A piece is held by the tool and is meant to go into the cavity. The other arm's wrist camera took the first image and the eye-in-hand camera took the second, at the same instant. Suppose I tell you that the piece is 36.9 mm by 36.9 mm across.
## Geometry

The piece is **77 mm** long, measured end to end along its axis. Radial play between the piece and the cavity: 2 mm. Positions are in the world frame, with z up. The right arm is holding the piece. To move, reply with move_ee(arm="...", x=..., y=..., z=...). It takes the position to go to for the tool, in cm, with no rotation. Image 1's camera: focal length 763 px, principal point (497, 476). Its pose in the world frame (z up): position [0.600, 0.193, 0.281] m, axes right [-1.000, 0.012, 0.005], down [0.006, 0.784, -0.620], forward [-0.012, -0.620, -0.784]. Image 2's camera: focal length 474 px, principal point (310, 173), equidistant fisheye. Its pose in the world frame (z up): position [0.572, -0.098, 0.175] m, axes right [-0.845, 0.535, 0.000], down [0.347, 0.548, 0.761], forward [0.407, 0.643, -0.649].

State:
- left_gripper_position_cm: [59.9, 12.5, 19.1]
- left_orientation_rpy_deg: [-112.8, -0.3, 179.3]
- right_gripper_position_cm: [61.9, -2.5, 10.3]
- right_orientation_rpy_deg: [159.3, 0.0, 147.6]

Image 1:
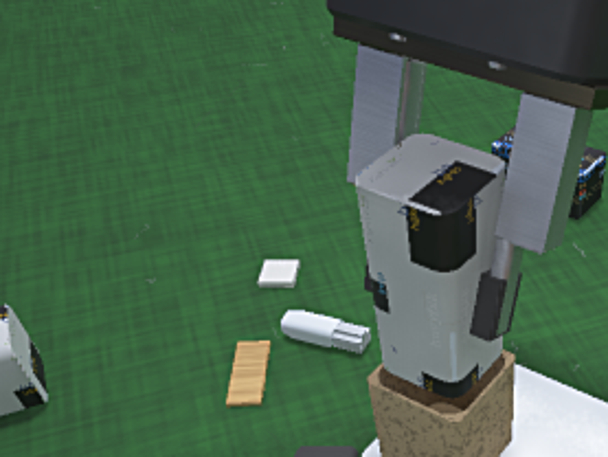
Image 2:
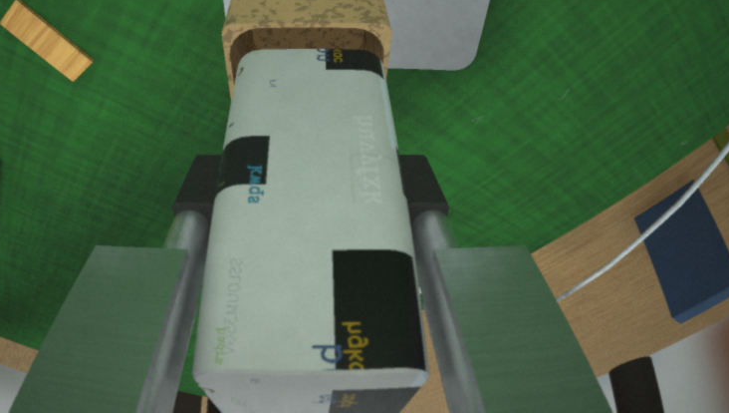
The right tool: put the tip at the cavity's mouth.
move_ee(arm="right", x=62.0, y=-2.5, z=9.7)
